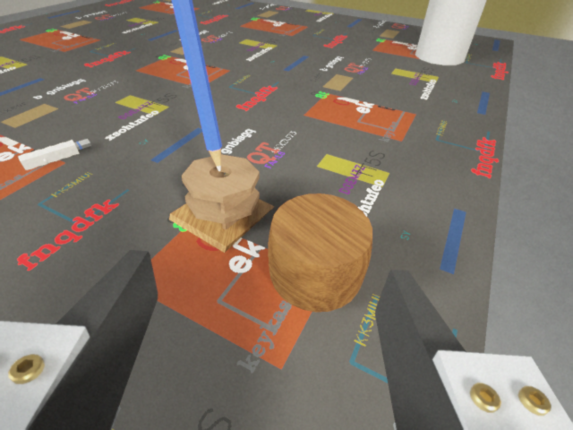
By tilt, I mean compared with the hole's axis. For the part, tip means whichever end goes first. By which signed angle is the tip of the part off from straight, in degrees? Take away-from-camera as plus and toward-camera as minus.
-4°
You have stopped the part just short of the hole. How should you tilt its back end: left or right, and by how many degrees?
Right, 7°
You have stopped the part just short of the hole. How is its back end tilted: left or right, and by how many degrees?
Left, 7°
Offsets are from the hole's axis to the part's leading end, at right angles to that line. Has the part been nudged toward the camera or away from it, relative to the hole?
Toward it
